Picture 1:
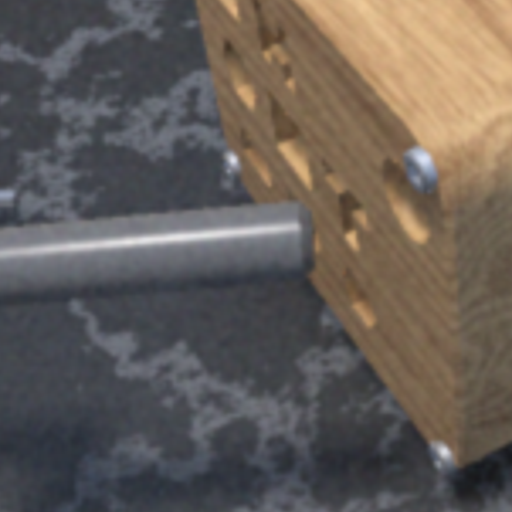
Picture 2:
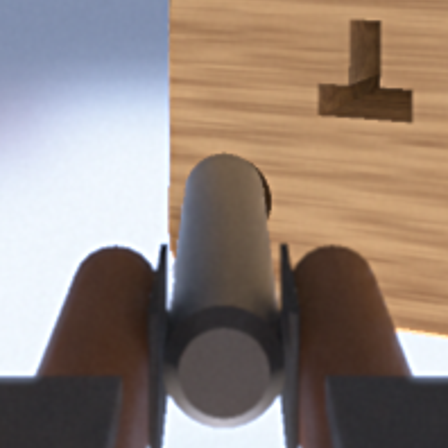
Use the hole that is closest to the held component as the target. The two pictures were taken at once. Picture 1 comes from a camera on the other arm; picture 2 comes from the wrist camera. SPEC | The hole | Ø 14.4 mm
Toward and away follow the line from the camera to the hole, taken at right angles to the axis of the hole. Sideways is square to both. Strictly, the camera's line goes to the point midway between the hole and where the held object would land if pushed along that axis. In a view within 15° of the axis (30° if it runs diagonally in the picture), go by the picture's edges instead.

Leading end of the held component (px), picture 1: [313, 239]
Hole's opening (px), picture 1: [404, 201]
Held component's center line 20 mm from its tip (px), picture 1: [187, 250]
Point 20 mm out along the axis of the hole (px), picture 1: [289, 253]
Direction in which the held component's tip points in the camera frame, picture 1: [0.99, -0.09, 0.07]
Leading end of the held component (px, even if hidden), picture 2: [224, 189]
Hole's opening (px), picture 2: [233, 198]
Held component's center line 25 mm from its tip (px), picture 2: [224, 234]
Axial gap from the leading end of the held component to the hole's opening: 14.1 mm
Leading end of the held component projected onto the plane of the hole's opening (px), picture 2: [259, 173]
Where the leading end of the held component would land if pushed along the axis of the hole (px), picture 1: [391, 203]
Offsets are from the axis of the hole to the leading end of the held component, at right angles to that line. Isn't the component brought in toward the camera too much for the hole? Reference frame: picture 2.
Yes
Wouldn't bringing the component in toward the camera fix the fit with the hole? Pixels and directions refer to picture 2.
No
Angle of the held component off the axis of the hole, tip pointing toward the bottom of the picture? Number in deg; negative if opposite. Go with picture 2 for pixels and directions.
-13
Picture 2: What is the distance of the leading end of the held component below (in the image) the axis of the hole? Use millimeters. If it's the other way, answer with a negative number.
-1.9
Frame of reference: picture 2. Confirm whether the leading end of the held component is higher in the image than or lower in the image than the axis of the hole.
Higher
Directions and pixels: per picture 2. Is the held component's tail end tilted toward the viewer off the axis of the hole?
Yes
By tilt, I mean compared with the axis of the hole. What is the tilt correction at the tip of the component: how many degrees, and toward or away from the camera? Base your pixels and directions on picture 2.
22° toward the camera
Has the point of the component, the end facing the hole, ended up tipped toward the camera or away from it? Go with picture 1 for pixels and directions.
Toward the camera
